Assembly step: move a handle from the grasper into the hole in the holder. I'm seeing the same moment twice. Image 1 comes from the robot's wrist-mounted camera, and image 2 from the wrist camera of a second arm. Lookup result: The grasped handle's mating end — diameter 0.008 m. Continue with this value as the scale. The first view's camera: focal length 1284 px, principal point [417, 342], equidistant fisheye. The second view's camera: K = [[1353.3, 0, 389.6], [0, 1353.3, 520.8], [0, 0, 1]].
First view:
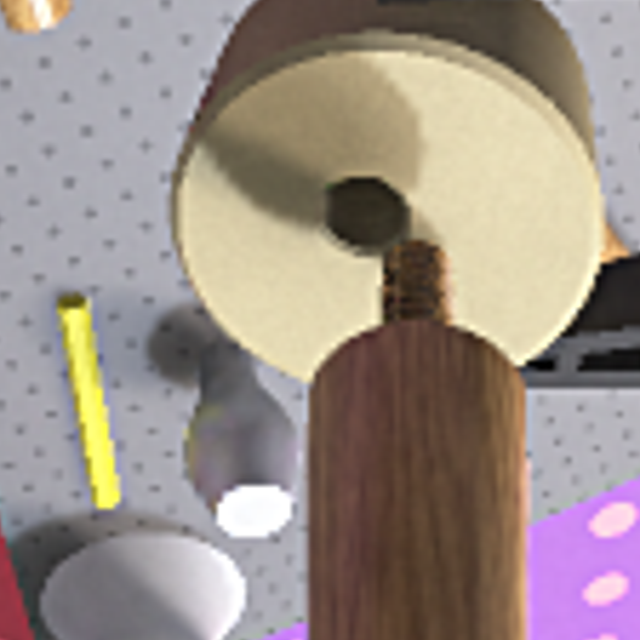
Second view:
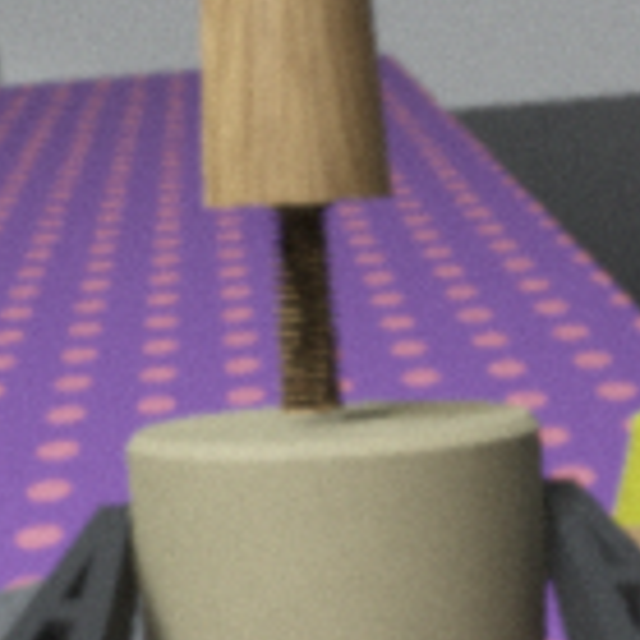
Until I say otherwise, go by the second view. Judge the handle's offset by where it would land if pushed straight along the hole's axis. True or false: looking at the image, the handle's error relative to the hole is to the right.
False

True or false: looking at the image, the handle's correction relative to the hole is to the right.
True

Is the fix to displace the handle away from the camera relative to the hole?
Yes

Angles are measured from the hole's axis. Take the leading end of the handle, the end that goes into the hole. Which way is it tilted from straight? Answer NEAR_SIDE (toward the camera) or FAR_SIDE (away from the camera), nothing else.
FAR_SIDE

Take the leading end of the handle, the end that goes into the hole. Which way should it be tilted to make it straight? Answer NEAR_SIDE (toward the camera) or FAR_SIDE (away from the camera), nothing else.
NEAR_SIDE
